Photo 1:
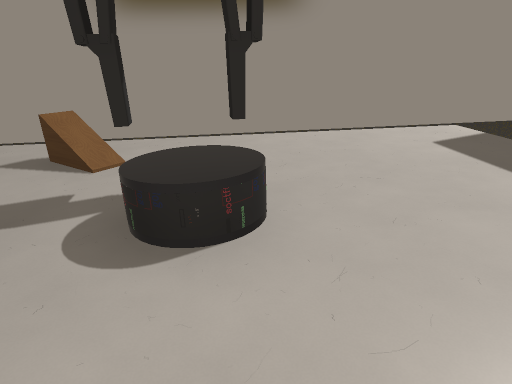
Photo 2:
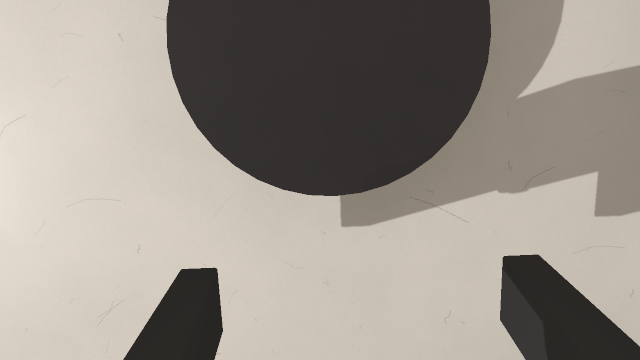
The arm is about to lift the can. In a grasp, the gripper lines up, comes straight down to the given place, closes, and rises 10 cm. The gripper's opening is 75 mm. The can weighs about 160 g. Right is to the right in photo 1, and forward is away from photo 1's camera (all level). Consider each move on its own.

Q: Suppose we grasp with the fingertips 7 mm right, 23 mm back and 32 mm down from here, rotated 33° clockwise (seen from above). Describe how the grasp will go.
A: A finger hits the can on the way in.

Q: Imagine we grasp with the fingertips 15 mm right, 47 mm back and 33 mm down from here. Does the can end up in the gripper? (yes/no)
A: no

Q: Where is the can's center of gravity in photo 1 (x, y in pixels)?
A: (197, 188)

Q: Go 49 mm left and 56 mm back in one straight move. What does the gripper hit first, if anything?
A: Nothing

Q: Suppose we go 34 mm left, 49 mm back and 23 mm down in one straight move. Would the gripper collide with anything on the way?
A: Yes.
